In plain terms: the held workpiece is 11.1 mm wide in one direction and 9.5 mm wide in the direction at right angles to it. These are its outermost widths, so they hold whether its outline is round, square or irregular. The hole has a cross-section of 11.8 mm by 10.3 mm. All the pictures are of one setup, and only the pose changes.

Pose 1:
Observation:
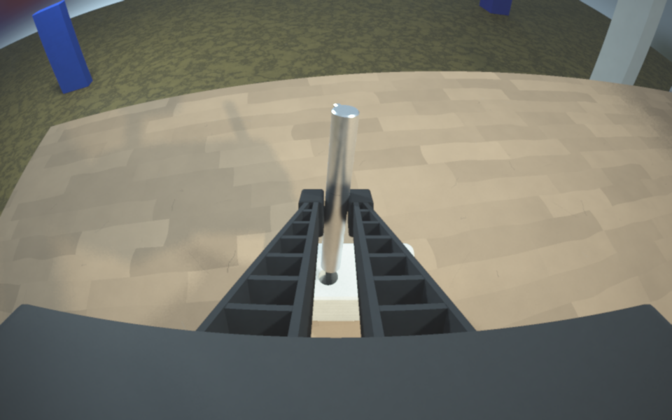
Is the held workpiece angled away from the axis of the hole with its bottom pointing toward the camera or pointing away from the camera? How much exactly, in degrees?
8.7 deg toward
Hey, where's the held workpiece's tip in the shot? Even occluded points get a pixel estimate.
(330, 265)
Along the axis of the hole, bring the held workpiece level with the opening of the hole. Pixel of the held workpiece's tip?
(330, 277)

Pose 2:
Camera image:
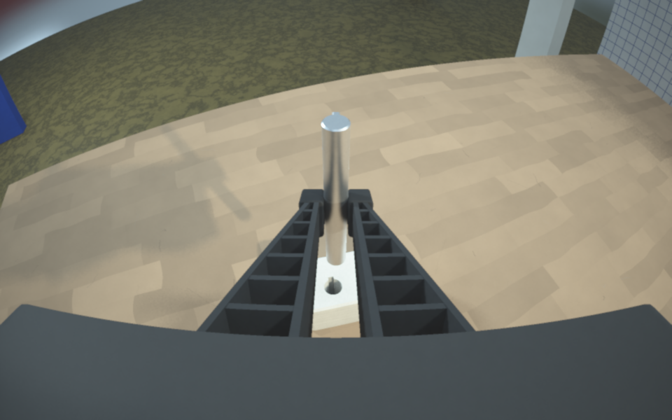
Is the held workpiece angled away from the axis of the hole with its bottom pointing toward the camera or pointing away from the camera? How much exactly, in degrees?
0.0 deg
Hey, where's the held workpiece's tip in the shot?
(335, 258)
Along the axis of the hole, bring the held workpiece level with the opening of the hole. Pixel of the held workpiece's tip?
(335, 286)

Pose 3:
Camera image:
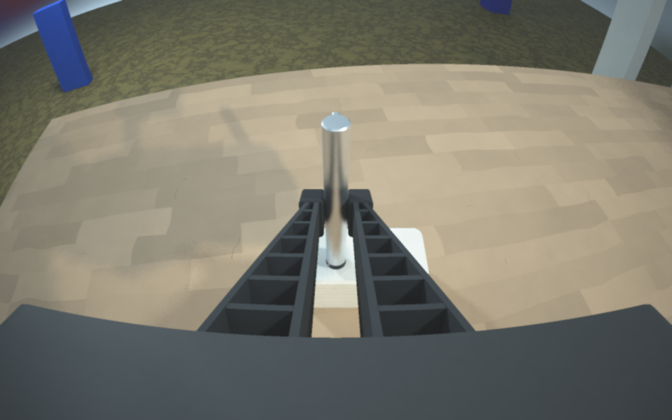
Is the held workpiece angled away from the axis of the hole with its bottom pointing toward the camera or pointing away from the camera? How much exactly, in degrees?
0.0 deg
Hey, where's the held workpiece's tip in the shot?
(336, 258)
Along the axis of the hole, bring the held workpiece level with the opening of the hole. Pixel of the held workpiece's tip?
(336, 260)

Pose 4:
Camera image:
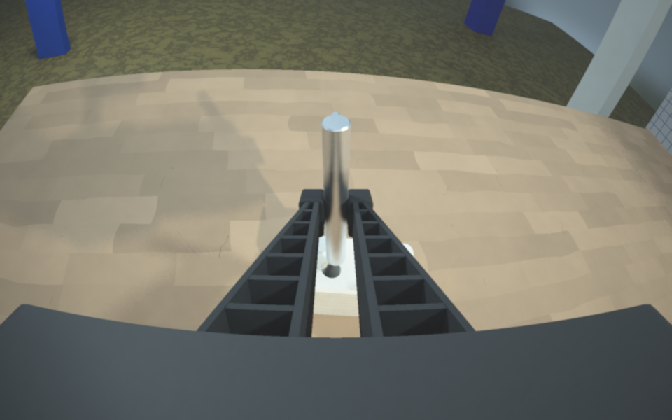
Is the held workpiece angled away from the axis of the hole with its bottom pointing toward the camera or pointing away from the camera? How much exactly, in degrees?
2.2 deg away
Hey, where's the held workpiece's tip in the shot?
(335, 258)
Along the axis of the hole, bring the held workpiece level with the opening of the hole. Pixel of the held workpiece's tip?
(333, 266)

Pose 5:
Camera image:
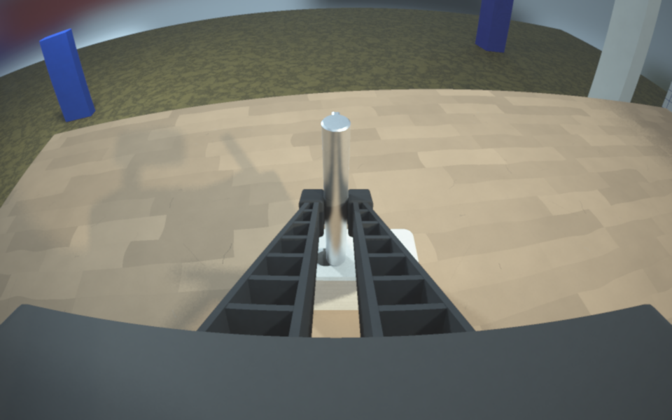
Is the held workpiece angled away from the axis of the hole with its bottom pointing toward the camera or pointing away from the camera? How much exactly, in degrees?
6.9 deg away
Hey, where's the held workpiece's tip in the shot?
(335, 258)
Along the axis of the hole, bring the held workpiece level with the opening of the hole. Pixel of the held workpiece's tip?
(335, 258)

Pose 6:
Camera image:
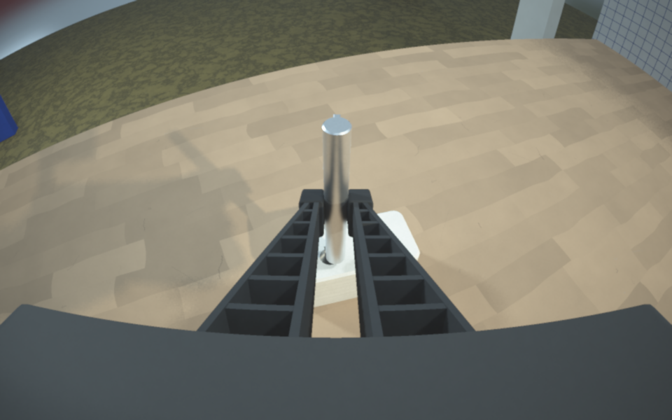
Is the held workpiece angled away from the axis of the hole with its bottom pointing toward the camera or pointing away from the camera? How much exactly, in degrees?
1.8 deg away
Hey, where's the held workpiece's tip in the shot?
(335, 256)
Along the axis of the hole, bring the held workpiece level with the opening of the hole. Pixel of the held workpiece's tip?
(335, 260)

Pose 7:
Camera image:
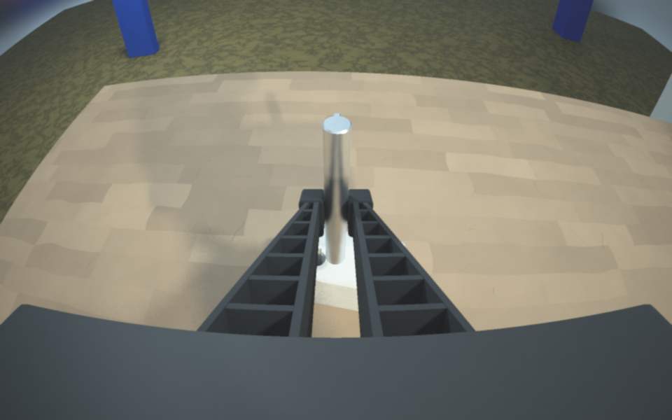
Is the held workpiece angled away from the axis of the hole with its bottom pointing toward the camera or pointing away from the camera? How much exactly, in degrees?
0.9 deg away
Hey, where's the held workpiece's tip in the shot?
(335, 256)
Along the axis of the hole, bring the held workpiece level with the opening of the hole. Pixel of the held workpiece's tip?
(335, 268)

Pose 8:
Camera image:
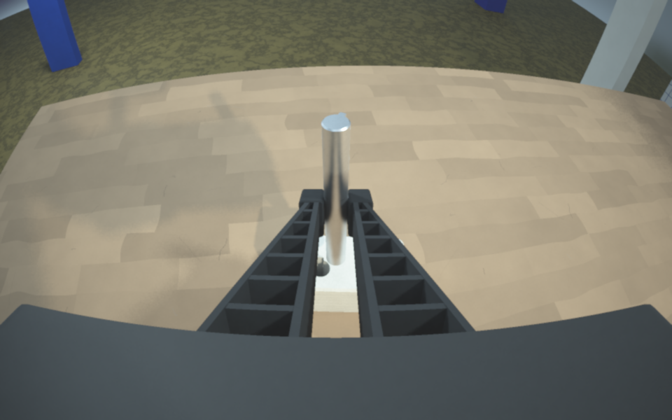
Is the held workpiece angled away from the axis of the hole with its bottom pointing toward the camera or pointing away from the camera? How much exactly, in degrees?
1.7 deg toward
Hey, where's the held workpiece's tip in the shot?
(336, 258)
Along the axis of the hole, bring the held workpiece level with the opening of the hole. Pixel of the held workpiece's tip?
(334, 269)
